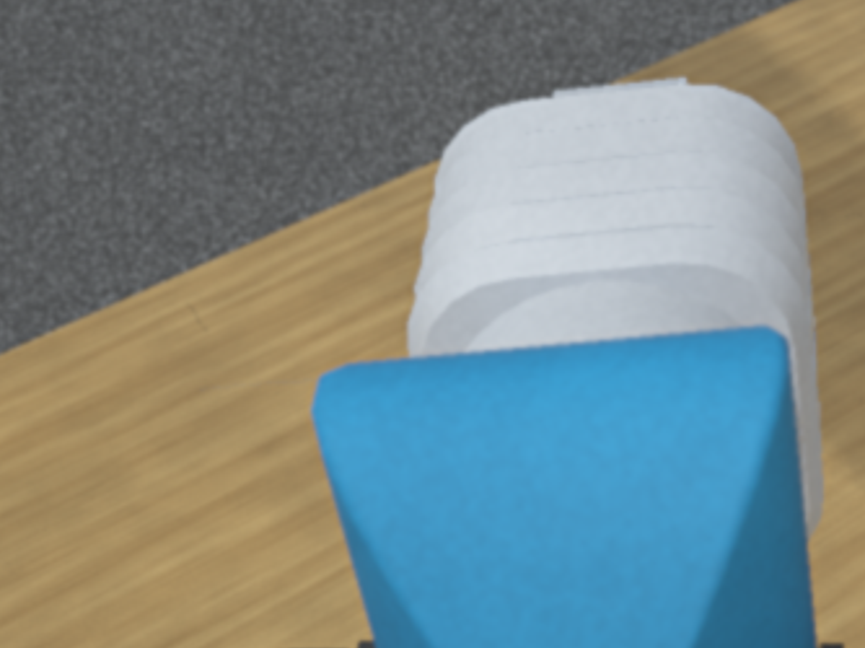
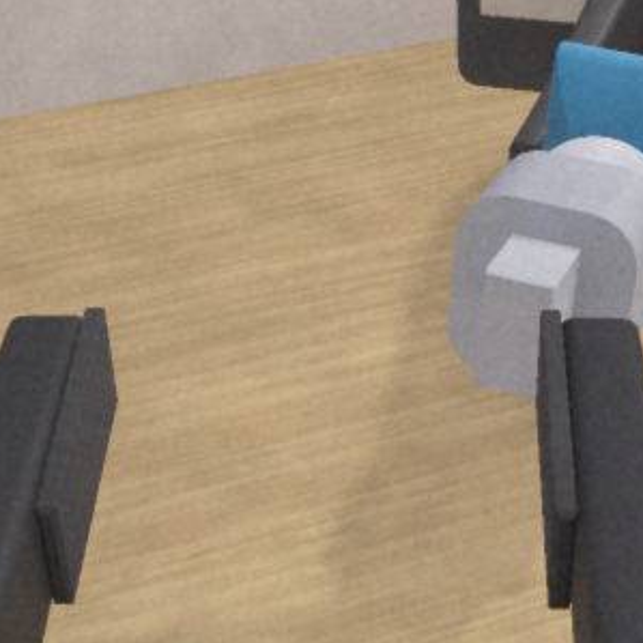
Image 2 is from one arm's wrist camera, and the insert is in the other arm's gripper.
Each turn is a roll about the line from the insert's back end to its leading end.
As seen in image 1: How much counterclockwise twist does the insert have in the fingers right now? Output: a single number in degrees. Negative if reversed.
6
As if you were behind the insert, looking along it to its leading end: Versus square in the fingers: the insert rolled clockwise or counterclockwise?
Counterclockwise
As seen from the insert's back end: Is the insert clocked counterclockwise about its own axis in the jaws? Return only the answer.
Yes
